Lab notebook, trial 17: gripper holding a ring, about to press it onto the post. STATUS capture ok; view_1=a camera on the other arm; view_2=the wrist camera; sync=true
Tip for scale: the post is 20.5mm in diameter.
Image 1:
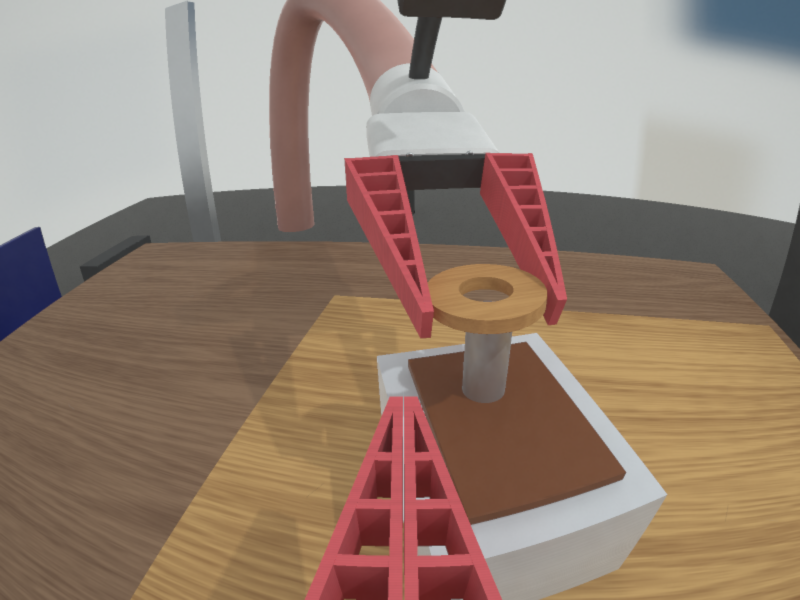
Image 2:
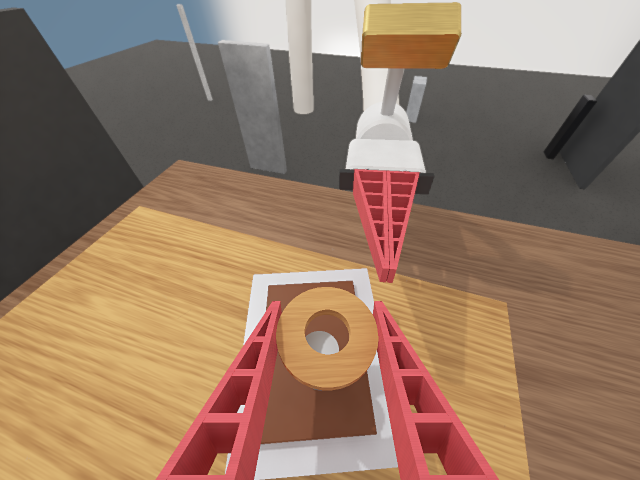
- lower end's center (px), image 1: (485, 301)
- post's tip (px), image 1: (490, 311)
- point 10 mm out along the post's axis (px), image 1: (492, 290)
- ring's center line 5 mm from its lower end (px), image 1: (486, 290)
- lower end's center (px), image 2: (327, 335)
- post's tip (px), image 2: (319, 350)
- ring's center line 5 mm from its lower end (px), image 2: (327, 331)
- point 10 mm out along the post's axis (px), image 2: (318, 343)
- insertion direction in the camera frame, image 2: [0.00, 0.64, 0.77]
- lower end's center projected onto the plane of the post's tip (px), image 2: (327, 341)
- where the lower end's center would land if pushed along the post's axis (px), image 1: (484, 318)
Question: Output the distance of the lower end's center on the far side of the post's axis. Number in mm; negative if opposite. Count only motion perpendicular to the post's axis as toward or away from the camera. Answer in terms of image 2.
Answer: 4.7
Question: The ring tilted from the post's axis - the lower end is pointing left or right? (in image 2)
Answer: left
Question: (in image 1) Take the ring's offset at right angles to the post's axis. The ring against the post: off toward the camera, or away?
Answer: toward the camera
